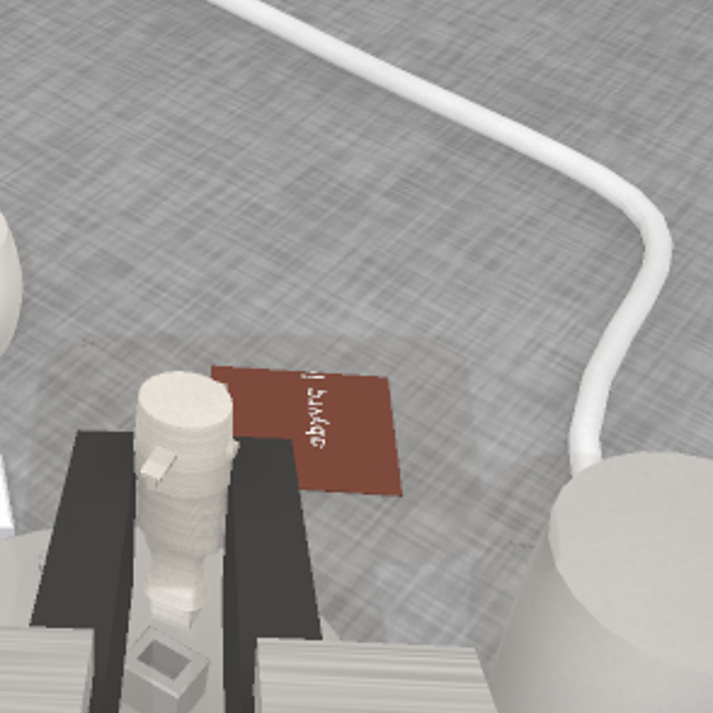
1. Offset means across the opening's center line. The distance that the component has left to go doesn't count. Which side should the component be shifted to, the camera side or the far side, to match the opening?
The camera side, 3.3 mm.
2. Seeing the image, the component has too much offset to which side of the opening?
The right
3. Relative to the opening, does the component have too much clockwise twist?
No.
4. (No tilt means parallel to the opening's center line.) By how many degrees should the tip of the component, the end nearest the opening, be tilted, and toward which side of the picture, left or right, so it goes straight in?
3° to the left
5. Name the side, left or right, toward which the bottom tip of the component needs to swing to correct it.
left
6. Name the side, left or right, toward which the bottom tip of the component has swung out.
right
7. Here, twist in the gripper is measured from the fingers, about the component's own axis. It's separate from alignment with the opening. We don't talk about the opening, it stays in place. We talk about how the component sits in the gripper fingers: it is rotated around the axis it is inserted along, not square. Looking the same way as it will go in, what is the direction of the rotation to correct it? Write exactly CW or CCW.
CCW
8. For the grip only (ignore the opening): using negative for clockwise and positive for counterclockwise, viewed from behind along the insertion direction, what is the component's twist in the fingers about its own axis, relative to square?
-23°
